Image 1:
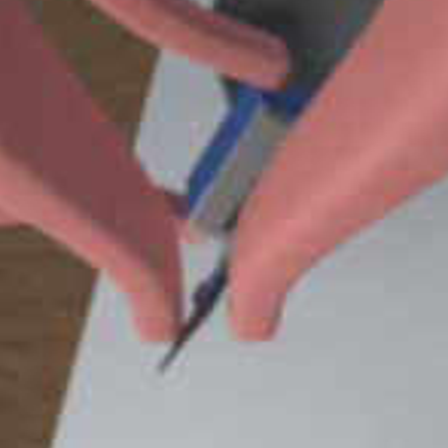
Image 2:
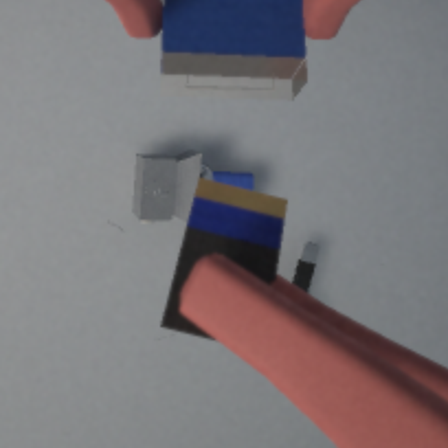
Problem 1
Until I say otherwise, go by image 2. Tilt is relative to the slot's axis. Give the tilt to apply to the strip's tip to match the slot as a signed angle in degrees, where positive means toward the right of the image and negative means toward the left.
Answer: -11°
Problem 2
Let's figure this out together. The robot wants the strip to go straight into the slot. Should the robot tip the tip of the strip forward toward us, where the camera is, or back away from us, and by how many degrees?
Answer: Forward toward us, 19 degrees.
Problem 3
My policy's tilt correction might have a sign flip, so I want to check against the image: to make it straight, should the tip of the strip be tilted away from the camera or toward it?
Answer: The tip should be tilted toward the camera.
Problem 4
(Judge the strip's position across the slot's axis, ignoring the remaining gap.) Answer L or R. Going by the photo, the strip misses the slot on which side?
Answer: R
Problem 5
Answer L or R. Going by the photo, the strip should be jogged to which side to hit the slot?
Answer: L
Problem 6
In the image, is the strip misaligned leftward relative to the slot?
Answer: No
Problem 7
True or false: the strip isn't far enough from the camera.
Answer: True
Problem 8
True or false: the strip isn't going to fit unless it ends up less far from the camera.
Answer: False
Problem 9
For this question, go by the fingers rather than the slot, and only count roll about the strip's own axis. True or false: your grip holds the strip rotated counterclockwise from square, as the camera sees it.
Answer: False
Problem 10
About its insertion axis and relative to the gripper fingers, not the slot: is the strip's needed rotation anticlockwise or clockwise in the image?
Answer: anticlockwise
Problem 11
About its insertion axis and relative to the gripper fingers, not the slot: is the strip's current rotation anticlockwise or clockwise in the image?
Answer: clockwise
